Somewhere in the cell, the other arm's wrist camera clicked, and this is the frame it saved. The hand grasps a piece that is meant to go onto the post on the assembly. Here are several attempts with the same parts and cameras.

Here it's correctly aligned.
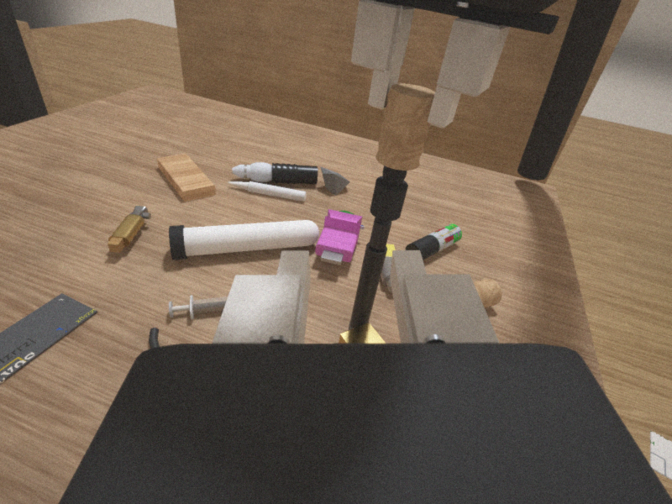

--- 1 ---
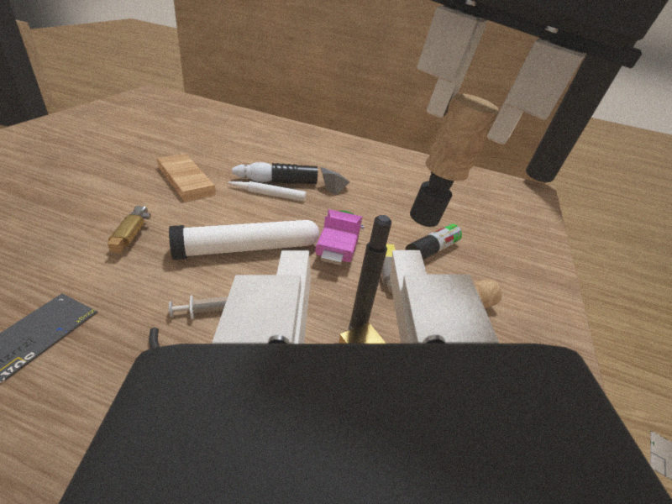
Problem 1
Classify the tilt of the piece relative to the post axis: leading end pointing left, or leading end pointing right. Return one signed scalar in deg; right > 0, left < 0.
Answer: -6

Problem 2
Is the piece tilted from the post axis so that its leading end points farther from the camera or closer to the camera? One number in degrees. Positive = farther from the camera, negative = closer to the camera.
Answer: 2

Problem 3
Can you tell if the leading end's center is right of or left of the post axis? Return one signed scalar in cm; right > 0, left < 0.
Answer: 2.40

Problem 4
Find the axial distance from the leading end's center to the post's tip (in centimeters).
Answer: 0.34

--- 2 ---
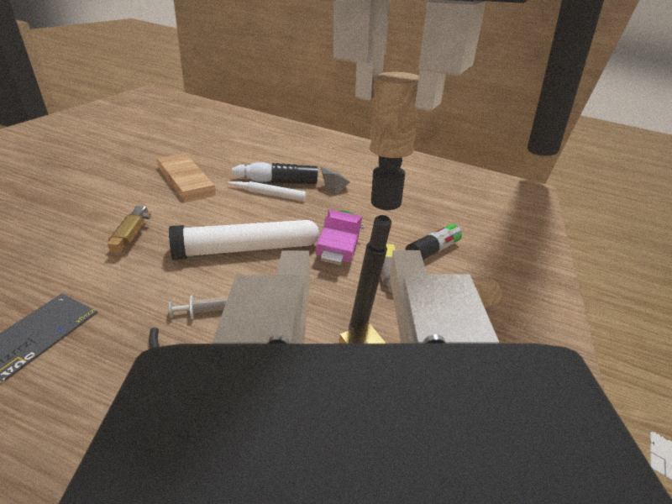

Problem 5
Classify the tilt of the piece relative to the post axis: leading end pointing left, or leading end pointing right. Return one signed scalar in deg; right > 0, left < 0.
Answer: 6

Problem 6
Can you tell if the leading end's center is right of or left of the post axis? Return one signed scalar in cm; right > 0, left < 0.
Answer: -0.08

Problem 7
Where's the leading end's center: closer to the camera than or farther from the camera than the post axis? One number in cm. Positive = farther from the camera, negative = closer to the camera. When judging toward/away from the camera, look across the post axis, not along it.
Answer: 0.49

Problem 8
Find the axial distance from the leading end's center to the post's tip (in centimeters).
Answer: 0.82

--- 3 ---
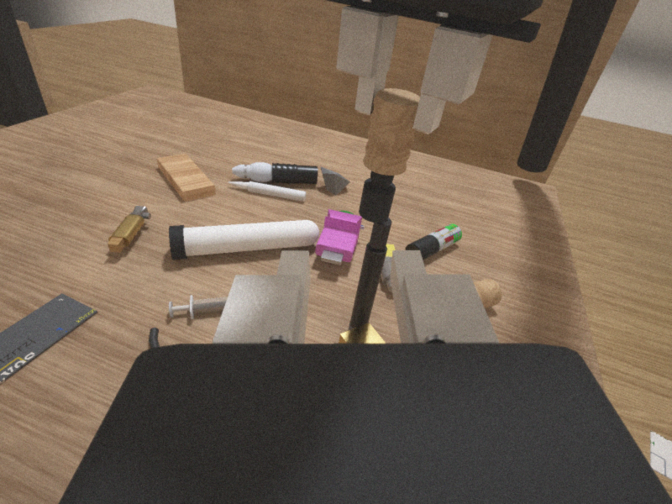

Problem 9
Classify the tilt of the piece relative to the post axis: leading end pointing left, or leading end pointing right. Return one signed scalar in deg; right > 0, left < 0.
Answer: 0

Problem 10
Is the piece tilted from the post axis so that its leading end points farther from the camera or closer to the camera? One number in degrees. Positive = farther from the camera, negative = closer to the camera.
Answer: 4

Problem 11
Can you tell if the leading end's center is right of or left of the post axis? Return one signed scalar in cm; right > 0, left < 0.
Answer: -0.67

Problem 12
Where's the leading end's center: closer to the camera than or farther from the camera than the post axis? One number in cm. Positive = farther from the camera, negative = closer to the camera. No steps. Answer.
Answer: 0.12

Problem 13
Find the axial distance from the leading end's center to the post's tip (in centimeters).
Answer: 0.07

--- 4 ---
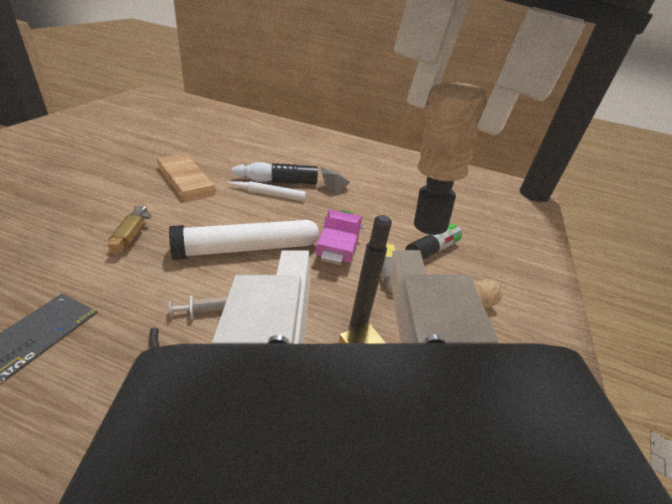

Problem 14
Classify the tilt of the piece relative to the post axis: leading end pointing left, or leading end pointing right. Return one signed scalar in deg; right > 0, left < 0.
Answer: 6

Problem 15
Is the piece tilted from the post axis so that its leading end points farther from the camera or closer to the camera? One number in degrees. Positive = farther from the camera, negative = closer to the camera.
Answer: 4

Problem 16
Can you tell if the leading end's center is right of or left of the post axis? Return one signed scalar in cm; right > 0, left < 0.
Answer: 2.75

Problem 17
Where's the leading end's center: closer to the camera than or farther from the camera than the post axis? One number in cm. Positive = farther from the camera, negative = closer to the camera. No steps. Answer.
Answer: -1.57

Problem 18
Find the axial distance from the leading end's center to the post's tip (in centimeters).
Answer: 1.30

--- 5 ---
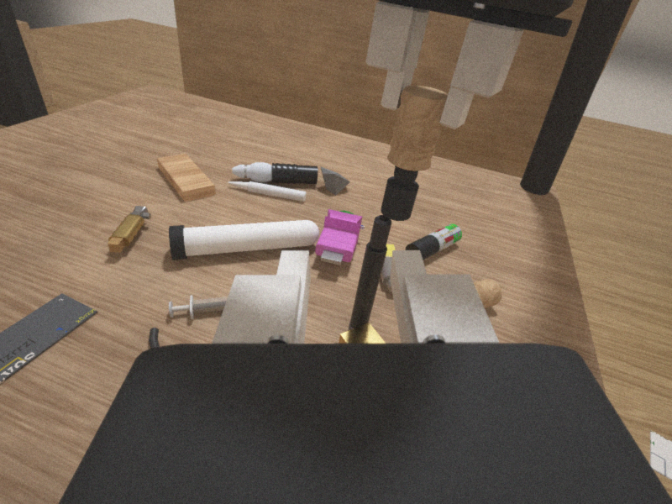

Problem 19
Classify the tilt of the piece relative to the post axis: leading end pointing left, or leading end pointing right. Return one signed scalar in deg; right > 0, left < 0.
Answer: 0

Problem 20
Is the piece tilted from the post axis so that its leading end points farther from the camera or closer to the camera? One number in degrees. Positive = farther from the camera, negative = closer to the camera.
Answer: 0

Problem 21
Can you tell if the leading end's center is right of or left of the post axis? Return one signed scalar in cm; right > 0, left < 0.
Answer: 0.63

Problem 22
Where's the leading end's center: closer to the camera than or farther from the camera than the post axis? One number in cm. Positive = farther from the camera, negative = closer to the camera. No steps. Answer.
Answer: 0.40

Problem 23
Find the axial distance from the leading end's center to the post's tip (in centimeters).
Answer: 0.32

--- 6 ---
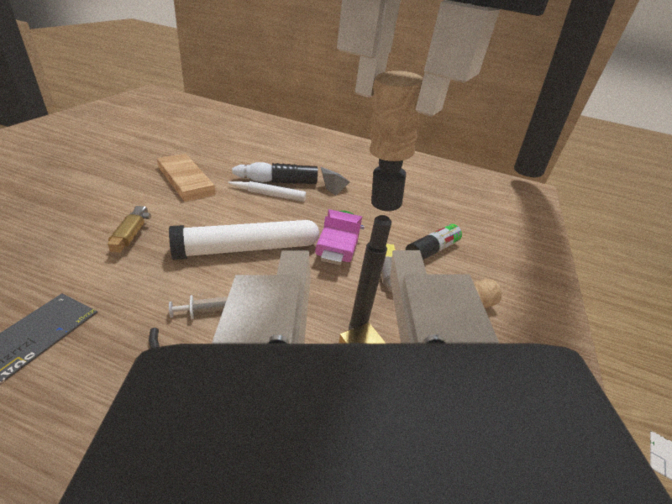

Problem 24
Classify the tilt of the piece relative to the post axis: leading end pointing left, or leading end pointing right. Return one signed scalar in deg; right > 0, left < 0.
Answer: 6

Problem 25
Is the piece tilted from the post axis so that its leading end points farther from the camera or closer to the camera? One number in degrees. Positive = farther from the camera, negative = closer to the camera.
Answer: 6

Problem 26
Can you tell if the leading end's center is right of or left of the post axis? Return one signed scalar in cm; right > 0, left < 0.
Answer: -0.05

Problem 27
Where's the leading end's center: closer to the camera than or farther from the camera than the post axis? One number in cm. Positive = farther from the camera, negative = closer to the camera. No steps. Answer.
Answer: 0.23

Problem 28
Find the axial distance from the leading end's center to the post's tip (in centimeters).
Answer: 0.99

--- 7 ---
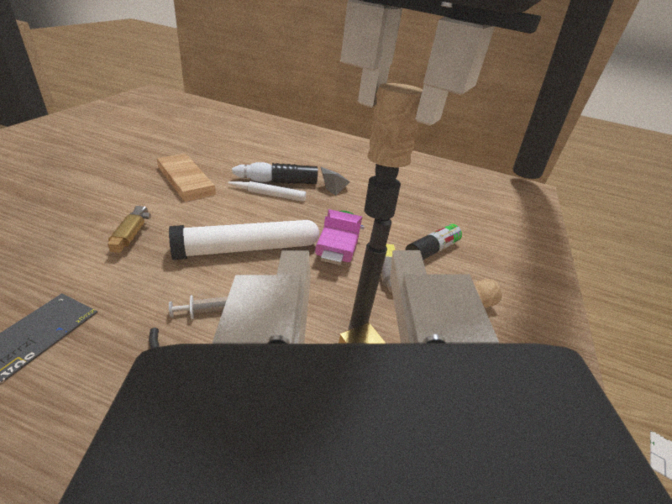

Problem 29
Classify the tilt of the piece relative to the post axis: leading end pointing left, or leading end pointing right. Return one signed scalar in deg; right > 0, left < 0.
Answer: 2

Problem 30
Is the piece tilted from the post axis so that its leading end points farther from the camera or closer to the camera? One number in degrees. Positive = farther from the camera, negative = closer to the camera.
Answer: -2

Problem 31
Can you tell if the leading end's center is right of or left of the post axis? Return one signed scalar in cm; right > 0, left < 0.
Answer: -0.36

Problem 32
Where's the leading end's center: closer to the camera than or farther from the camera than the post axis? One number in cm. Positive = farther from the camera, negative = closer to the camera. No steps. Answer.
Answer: 0.06

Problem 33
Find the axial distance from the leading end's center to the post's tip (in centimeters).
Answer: 0.30
